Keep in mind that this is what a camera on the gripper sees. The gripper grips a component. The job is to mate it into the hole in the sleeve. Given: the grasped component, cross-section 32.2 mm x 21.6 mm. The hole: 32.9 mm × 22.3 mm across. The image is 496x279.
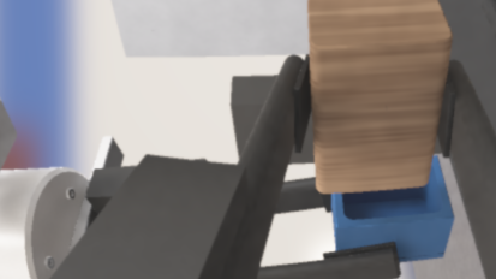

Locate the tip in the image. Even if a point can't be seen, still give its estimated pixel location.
(369, 162)
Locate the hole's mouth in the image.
(390, 189)
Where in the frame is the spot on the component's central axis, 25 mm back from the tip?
(373, 102)
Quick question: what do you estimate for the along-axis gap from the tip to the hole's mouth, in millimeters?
23.7
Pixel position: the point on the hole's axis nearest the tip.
(395, 144)
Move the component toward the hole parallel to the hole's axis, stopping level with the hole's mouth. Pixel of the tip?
(367, 207)
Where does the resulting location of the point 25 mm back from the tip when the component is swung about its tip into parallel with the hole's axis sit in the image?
(373, 102)
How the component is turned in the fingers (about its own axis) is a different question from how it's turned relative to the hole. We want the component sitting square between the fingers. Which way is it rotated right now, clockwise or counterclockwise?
Right now it's rotated counterclockwise, by 8°.
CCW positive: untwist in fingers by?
-8°
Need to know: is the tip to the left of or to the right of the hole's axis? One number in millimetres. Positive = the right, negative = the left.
-7.2
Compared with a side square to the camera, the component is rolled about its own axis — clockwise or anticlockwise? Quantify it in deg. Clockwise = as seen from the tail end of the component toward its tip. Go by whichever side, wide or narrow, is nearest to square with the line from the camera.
9° anticlockwise
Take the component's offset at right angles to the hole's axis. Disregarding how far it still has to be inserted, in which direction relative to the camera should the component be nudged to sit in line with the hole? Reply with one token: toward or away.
away
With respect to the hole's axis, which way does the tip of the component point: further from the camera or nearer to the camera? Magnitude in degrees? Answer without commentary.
0°
